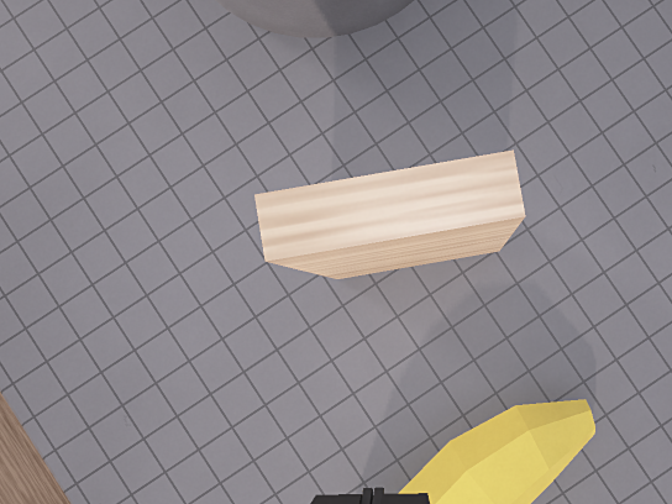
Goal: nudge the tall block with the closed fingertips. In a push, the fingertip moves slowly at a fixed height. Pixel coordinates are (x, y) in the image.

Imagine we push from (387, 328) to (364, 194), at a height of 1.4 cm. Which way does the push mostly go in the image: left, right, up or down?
up

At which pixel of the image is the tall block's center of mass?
(405, 229)

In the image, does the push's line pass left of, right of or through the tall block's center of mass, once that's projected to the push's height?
Left of it

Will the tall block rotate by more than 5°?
Yes
